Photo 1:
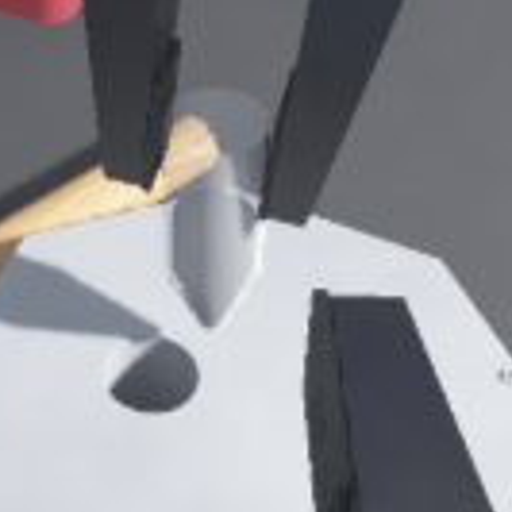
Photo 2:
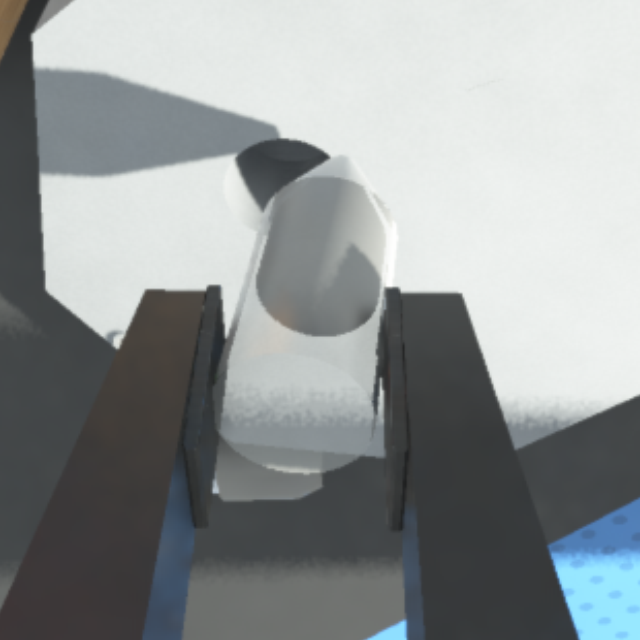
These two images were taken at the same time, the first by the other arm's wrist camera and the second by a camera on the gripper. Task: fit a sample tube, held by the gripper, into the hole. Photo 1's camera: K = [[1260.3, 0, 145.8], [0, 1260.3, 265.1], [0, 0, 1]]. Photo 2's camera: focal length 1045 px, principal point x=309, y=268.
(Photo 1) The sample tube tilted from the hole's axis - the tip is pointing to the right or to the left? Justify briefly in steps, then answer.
Tip at x=210, y=323
50 mm back along its center line: x=215, y=139
If it were straight, that would be at x=240, y=150
The difference has a component of 26.6 px to the left
At about 5.46 px/mm, that's 26.6 / 5.46 = 4.9 mm
Its tail end leans asin(4.9 / 50) = 6° that way, so its tip points to the right
Final answer: Right
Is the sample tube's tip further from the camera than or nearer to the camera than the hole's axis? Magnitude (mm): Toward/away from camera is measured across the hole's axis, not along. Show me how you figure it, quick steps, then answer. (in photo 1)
Photo 1: tip at x=210, y=323, hole at x=150, y=373
Photo 2: tip at x=341, y=168, hole at x=284, y=190
Let g be the gap along the axis, d the offset away from photo 1's camera, and s the offset to the right in photo 1
s ≈ 11.0 mm
In photo 1 it looks 12.0 mm out along the axis: 0.61 g + 0.8 d - 0.03 s = 12.0
In photo 2 it looks -4.2 mm out along the axis: 0.58 g - 0.79 d - 0.18 s = -4.2
Solving: g = 8.4 mm, d = 9.0 mm
Final answer: Further, 9.0 mm
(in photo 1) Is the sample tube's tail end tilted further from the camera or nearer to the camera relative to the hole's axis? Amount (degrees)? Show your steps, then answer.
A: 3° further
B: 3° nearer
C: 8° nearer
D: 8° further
If it were straight, the sample tube would be seen about 40° from end-on
It's seen about 43° from end-on
Its tail end leans 43 - 40 = 3° further from the camera, so its tip points nearer to the camera
Final answer: A
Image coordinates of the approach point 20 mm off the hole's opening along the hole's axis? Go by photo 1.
x=158, y=313
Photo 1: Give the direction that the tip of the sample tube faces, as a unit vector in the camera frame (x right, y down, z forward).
[0.02, 0.71, 0.70]
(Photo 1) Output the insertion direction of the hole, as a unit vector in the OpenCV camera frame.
[-0.07, 0.67, 0.74]
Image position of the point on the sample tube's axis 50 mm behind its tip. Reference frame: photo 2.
x=297, y=390
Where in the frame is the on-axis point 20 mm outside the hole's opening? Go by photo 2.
x=279, y=265
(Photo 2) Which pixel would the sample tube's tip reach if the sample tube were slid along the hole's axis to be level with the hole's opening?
x=342, y=138
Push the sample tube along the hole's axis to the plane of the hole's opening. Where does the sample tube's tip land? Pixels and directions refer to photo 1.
x=206, y=348
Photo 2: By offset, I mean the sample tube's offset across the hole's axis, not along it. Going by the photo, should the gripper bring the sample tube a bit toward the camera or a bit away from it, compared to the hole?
A bit away from the camera, 10.8 mm.
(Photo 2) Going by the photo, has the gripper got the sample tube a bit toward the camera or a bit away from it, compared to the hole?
A bit toward the camera, 10.8 mm.
